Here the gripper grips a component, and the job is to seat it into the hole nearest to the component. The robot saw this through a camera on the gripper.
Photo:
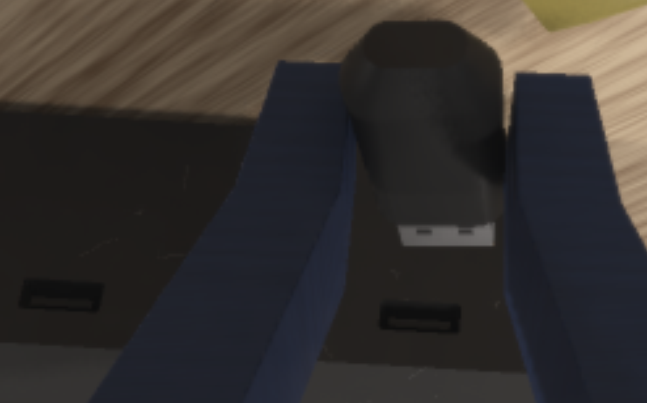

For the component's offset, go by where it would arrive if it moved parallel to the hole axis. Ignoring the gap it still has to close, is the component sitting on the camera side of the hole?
Yes

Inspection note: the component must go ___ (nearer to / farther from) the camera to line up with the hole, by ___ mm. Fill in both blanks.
Farther from, 2.7 mm

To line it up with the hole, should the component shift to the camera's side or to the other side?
the other side

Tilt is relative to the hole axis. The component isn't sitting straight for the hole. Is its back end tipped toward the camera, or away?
Toward

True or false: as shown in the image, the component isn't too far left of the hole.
True

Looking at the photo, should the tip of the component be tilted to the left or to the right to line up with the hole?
To the left.
